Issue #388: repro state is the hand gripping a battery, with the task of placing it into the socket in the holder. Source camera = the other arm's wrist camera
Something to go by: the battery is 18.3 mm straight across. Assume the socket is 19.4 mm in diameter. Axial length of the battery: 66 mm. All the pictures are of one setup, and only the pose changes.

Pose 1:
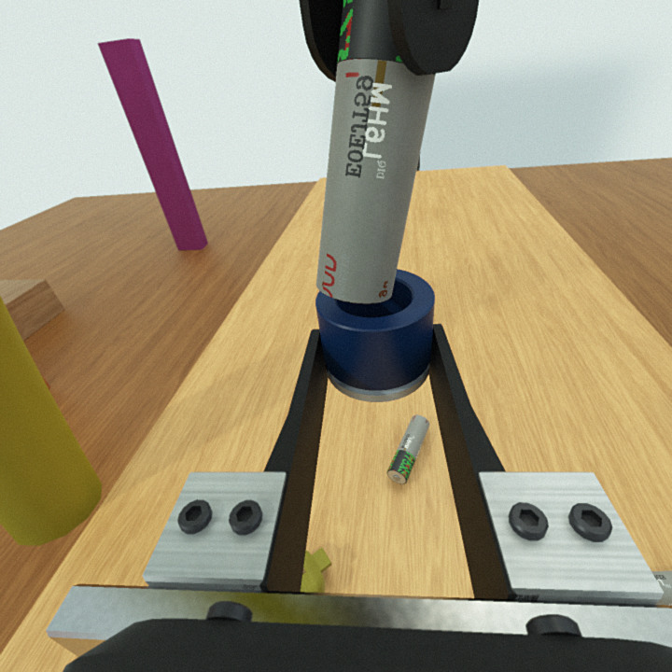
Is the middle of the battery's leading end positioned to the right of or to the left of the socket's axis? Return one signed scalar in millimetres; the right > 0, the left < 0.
-4.9
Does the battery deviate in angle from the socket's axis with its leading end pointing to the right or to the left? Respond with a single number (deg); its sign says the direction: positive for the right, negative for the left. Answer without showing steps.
-12

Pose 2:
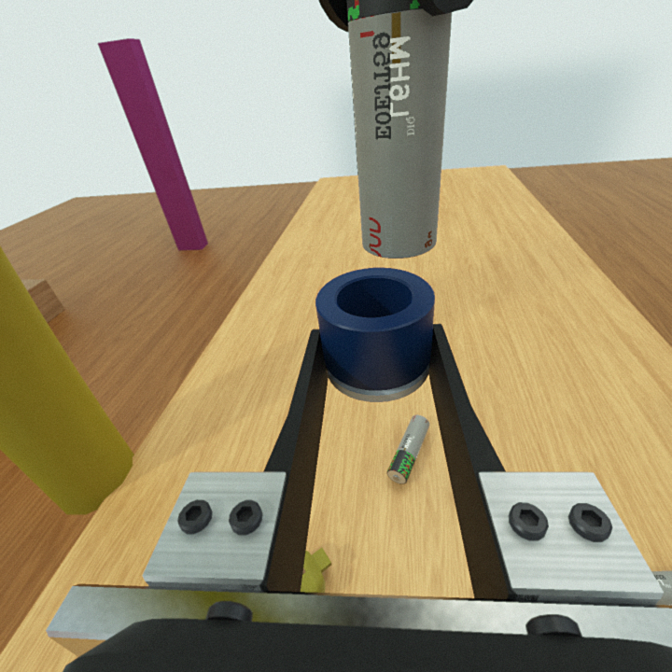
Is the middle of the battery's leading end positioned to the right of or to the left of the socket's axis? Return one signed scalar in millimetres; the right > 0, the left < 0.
6.6
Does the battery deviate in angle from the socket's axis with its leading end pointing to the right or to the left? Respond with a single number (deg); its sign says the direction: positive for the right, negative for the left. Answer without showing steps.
0

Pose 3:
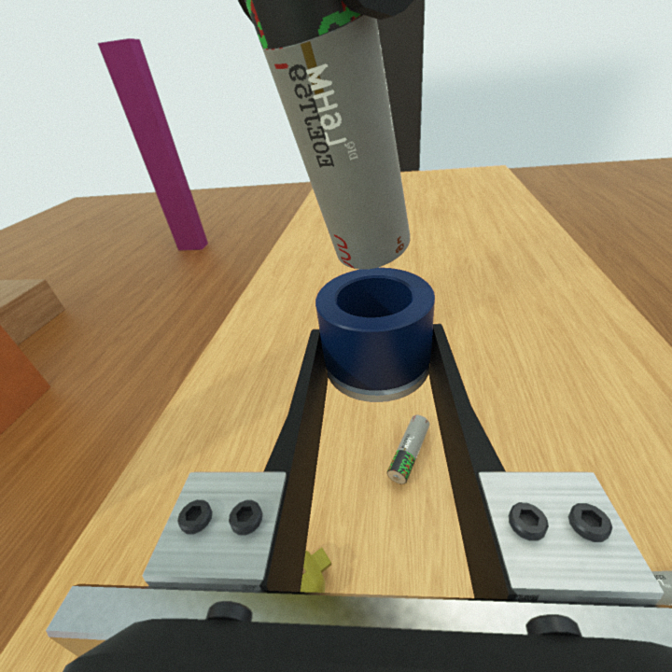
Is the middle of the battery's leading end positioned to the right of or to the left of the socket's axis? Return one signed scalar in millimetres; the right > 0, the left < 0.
0.3
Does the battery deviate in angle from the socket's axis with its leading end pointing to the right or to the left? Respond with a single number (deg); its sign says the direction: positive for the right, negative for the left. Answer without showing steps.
10

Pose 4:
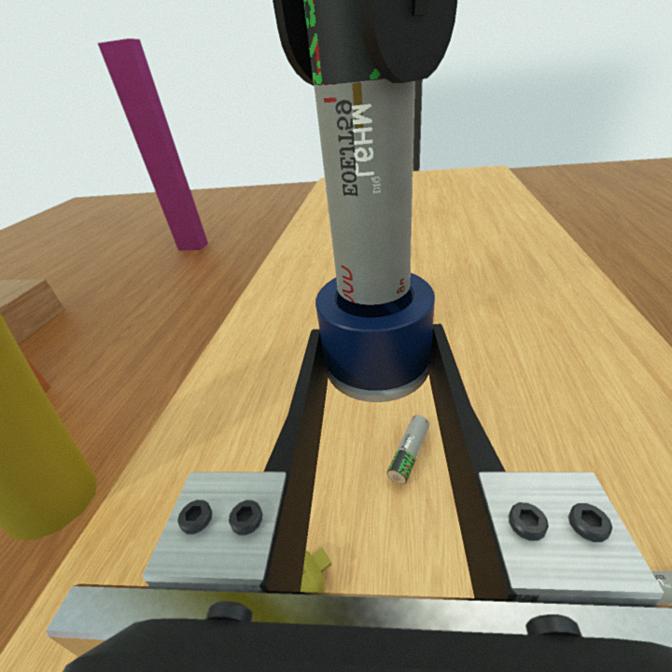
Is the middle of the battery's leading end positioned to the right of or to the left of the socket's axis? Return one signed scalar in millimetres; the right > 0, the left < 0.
0.0
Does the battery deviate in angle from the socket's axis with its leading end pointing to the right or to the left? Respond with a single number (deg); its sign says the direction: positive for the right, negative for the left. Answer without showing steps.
0

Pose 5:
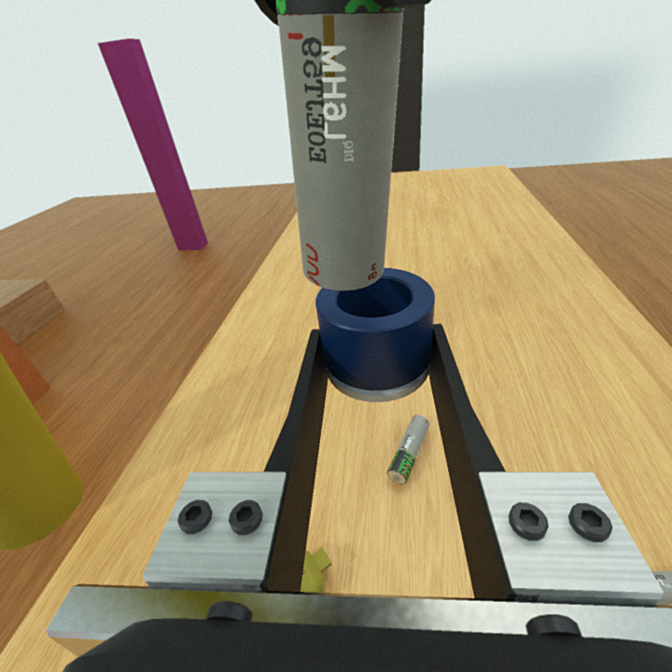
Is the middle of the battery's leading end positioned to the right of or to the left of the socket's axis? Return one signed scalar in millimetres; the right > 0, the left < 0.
-6.9
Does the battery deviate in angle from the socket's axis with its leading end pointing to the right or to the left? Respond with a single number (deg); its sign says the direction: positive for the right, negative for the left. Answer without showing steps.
-5

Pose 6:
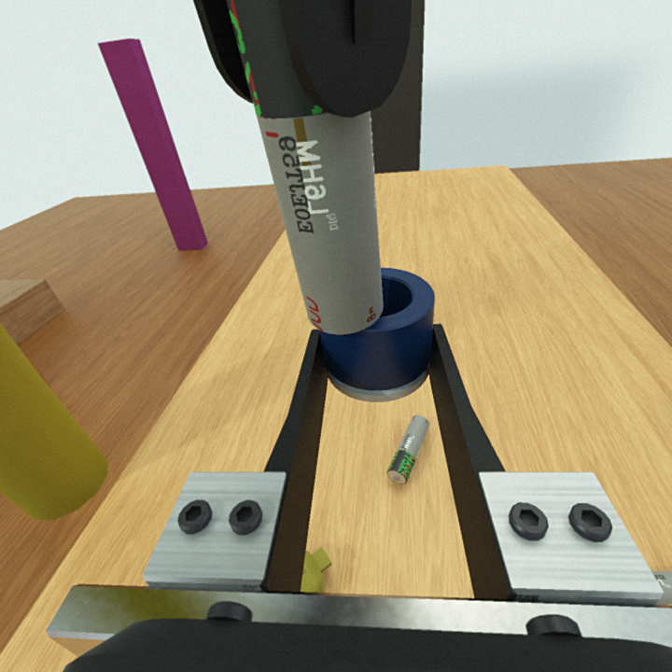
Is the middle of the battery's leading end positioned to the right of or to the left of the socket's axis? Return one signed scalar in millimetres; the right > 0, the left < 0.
-7.4
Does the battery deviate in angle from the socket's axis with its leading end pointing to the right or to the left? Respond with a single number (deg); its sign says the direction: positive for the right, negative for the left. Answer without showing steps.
2

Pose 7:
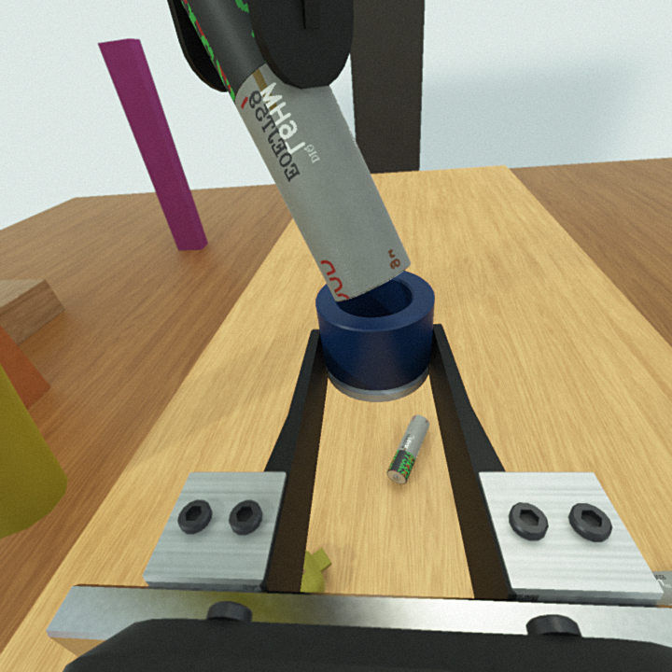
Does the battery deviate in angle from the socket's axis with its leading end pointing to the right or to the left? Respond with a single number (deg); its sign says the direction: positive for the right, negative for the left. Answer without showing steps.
23
